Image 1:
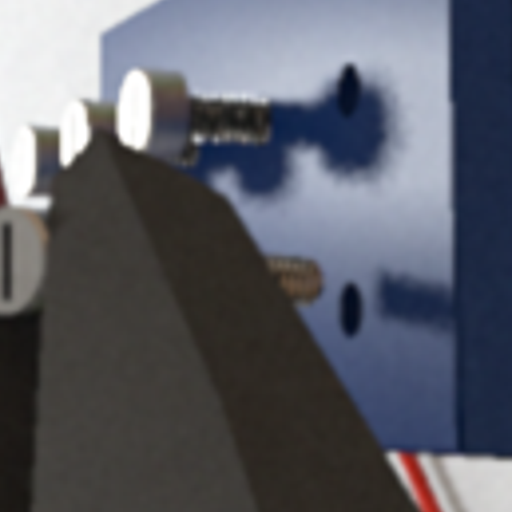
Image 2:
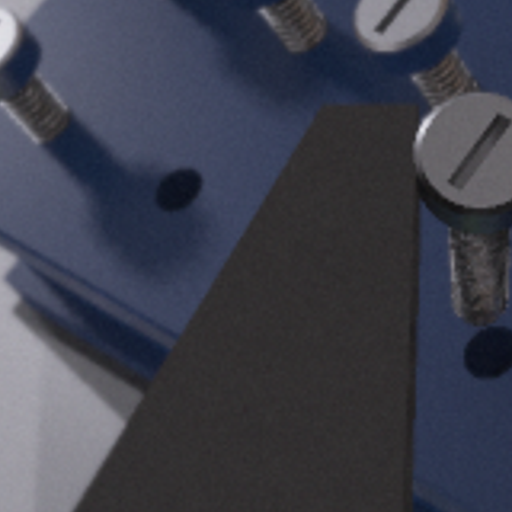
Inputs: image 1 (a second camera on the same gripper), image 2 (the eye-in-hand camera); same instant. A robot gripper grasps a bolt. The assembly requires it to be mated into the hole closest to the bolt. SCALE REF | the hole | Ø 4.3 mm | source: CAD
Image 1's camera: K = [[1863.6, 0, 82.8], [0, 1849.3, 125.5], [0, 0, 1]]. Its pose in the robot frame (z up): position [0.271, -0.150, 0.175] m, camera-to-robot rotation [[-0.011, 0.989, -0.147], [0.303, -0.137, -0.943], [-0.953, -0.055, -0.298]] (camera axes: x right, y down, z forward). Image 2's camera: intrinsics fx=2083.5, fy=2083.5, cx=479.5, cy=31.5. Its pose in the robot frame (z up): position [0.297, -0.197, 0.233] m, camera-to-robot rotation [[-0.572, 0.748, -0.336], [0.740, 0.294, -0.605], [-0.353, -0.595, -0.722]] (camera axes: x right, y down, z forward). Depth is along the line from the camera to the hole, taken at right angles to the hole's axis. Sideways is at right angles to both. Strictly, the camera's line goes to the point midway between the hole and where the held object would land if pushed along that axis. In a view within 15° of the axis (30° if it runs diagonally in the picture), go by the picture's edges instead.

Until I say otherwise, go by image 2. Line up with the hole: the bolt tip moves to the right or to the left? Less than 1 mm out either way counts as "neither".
Left

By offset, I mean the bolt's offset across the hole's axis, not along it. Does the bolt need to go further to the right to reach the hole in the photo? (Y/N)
N

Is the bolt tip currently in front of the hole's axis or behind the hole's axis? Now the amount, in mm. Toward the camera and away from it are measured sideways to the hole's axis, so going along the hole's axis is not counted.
1.9 mm behind

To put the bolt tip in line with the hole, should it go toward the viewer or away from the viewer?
Toward

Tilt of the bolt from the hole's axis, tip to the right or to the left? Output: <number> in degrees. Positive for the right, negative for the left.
-9.2

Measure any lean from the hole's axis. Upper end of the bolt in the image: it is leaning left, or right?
right

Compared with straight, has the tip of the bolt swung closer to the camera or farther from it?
farther

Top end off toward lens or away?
toward
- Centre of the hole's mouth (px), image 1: (350, 310)
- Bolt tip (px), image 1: (305, 282)
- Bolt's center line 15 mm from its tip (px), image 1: (167, 272)
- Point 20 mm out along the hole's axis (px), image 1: (99, 303)
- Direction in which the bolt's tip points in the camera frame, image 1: [0.73, 0.10, 0.68]
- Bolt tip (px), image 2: (480, 300)
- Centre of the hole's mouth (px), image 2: (491, 352)
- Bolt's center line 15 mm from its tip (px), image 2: (480, 233)
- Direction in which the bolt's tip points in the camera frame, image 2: [0.00, 0.40, 0.92]
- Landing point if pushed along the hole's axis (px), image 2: (495, 322)
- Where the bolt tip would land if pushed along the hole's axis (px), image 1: (343, 283)
